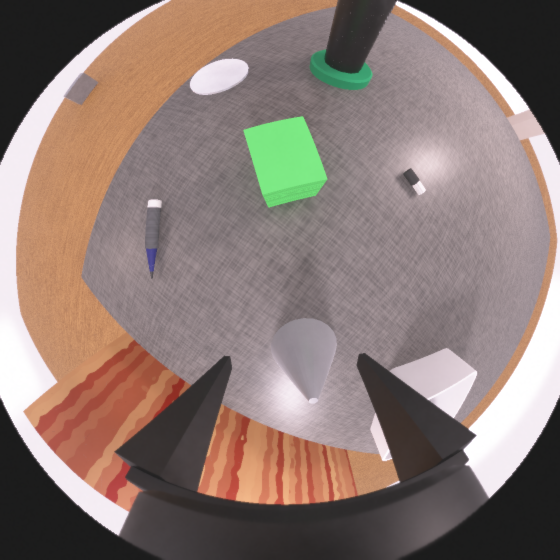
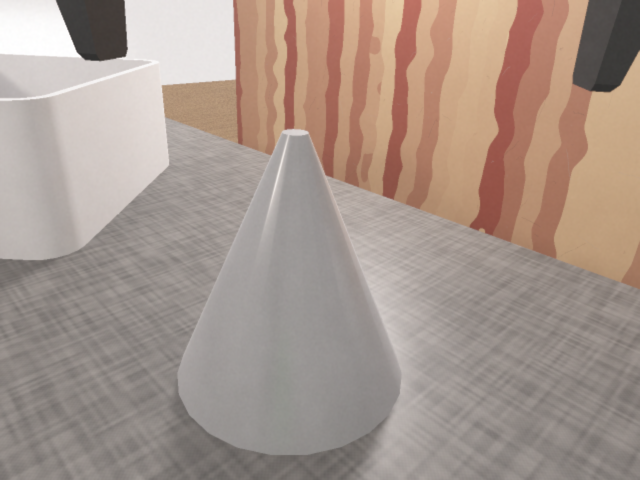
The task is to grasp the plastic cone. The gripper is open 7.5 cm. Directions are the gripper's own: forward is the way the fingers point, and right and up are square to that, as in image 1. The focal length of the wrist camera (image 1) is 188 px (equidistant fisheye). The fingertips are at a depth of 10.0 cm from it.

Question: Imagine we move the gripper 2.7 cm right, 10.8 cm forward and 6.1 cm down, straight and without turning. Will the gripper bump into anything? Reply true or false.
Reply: true
